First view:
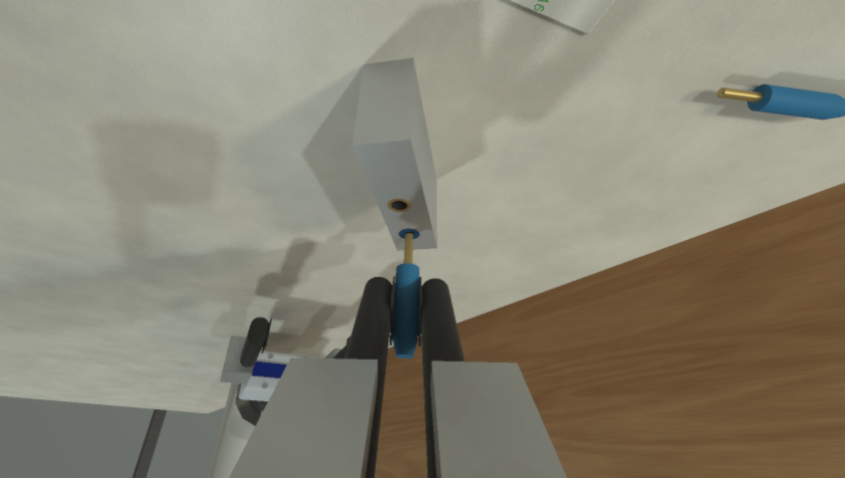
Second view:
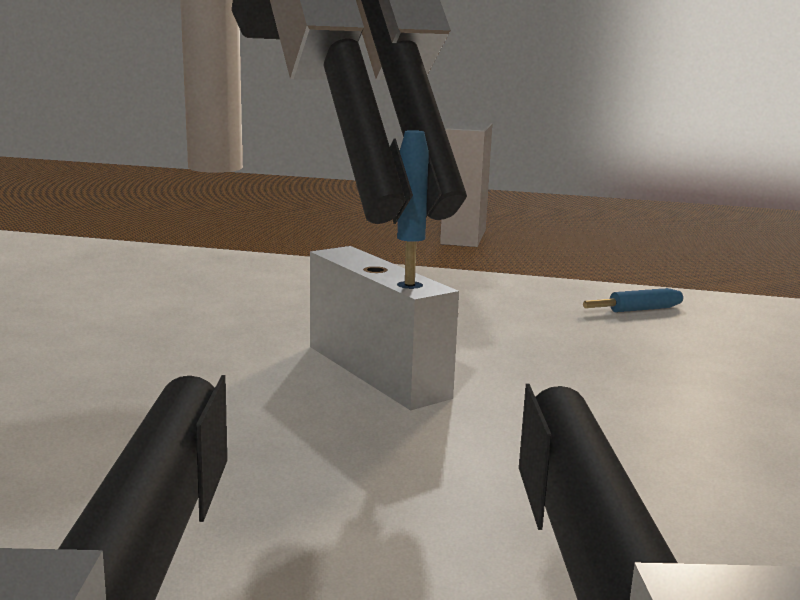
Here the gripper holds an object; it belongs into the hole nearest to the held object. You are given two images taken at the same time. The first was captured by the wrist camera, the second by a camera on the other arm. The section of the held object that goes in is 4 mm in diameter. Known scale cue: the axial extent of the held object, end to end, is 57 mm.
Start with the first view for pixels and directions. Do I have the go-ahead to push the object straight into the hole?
Yes. It's lined up and straight, so guide it straight in.
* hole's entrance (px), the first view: x=409, y=234
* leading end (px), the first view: x=409, y=234
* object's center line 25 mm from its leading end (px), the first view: x=407, y=282
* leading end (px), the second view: x=409, y=284
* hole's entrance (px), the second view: x=409, y=284
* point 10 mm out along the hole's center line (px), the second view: x=410, y=259
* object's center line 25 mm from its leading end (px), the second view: x=411, y=219
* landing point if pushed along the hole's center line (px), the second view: x=409, y=284
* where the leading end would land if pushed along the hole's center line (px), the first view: x=409, y=234
